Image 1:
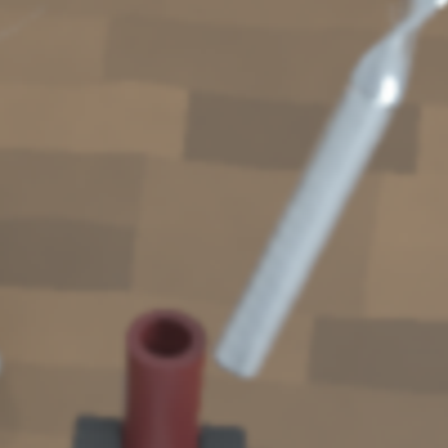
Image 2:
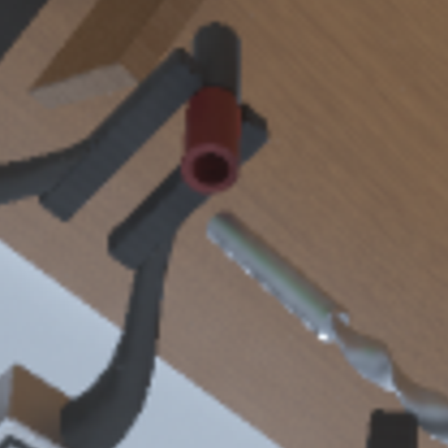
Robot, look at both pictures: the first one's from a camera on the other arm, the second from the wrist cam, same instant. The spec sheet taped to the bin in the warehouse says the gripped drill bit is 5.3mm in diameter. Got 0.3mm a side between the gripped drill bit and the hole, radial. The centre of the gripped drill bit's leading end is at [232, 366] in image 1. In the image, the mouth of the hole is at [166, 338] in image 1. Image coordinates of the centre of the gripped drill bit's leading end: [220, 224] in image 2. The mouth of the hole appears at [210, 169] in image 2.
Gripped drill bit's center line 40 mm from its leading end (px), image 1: [414, 10]
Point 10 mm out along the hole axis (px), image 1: [170, 271]
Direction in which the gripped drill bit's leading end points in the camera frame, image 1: [-0.40, 0.87, 0.28]
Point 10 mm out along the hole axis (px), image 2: [208, 205]
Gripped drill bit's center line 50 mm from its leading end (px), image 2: [422, 401]
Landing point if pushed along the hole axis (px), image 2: [220, 216]
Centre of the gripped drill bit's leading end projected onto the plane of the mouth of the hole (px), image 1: [230, 379]

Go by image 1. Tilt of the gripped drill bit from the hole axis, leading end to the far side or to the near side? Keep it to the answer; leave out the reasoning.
Near side

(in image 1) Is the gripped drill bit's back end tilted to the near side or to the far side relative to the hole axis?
Far side

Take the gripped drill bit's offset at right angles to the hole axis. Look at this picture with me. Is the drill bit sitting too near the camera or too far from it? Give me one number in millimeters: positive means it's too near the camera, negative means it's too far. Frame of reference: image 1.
+5.0 mm

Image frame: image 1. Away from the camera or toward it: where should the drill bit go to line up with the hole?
Away from it

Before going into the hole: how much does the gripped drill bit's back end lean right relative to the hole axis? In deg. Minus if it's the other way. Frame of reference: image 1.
+20

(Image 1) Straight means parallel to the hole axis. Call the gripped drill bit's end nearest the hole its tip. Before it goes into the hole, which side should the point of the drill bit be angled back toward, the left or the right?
It should be angled back toward the right.

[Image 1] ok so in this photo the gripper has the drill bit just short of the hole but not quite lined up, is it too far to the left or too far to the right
too far to the right
